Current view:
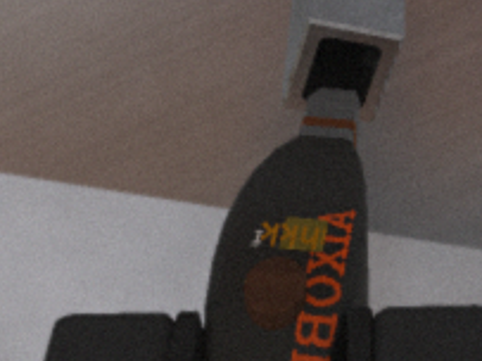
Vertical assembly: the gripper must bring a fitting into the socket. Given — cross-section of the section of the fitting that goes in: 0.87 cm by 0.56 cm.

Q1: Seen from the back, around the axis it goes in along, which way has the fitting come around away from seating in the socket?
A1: Counterclockwise
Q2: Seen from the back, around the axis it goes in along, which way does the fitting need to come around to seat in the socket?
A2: Clockwise
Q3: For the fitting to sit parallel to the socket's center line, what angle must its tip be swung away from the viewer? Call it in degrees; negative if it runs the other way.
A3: -1
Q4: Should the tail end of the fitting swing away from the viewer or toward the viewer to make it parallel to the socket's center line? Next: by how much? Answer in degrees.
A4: away, 1°
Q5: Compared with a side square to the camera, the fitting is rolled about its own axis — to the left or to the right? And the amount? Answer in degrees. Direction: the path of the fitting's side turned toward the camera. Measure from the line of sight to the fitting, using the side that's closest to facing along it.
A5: left, 10°
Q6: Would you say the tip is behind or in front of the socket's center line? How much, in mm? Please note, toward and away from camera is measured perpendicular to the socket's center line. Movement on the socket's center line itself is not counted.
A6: behind, 3.7 mm
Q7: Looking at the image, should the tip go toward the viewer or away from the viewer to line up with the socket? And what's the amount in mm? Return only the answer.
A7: toward, 3.7 mm
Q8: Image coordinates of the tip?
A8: (338, 110)
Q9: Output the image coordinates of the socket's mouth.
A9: (341, 74)
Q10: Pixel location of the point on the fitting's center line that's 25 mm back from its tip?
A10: (292, 317)
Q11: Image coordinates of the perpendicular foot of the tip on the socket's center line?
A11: (340, 85)
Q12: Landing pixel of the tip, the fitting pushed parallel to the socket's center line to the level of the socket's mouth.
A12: (339, 98)
